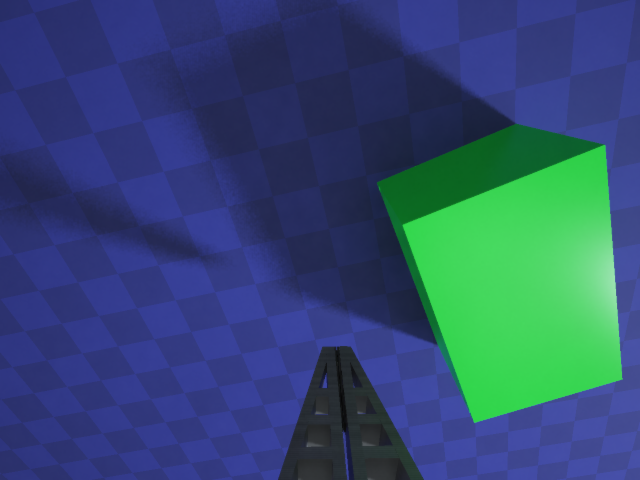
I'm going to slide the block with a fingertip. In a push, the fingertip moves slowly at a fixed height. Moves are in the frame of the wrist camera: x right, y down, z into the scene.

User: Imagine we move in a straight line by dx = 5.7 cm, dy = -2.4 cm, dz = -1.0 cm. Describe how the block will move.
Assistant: It slides along with almost no turn.
